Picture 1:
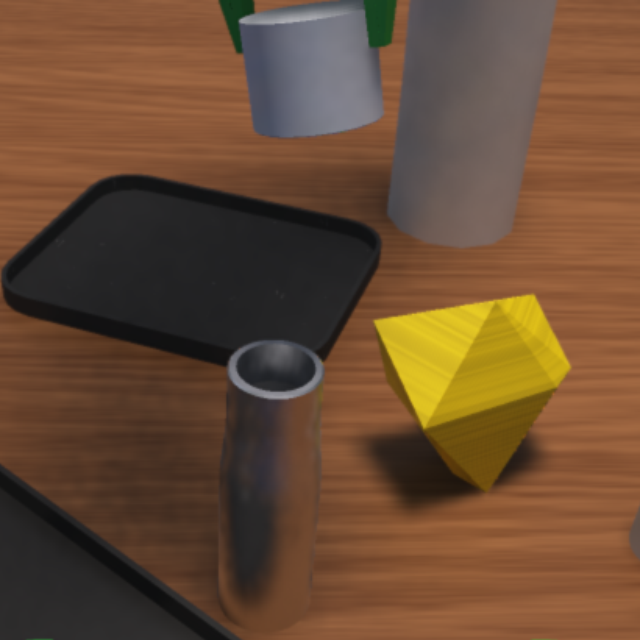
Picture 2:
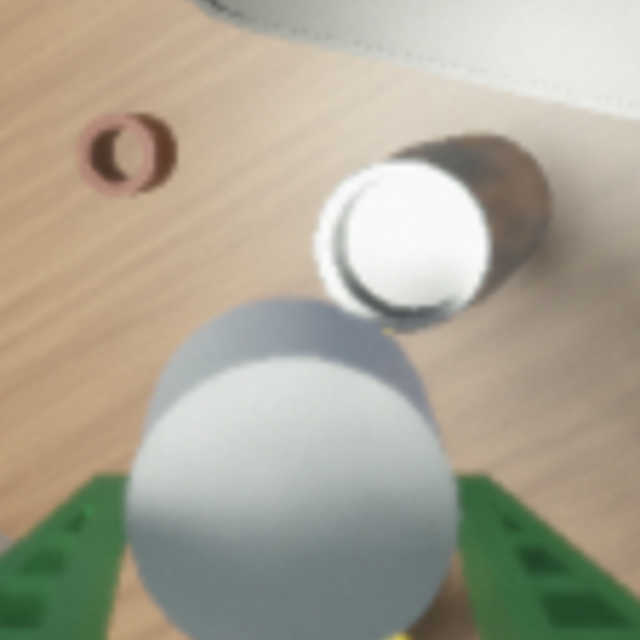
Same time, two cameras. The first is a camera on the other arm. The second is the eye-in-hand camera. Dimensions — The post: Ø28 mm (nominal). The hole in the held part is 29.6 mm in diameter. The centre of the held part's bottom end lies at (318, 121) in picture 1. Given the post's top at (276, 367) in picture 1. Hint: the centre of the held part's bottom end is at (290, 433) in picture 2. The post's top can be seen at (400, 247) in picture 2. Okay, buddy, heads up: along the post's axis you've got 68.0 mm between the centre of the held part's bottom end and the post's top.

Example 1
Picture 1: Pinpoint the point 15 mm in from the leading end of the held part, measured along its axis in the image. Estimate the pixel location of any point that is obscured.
(311, 59)

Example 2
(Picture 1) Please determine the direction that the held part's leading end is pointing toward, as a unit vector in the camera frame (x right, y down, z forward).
[0.12, 0.87, 0.48]

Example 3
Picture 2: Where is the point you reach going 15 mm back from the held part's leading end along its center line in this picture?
(291, 479)

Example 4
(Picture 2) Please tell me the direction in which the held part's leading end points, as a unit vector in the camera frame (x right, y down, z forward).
[0.00, -0.18, 0.98]

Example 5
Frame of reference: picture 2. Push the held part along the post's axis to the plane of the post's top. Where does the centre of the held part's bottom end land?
(394, 342)

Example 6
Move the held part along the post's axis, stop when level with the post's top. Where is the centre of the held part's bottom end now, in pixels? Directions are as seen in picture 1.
(302, 341)

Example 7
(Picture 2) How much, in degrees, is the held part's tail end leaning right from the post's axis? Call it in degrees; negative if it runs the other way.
14

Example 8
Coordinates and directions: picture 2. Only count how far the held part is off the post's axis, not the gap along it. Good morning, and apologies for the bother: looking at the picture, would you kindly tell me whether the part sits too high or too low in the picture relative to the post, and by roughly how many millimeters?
Too low, by 15 mm

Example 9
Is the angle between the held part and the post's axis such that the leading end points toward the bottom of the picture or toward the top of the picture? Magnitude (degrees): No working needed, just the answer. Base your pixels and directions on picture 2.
6 degrees up

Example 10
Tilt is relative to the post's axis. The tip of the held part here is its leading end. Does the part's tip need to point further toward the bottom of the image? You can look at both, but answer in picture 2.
Yes

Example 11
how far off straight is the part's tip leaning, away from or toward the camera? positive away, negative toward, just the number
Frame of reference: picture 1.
-12°
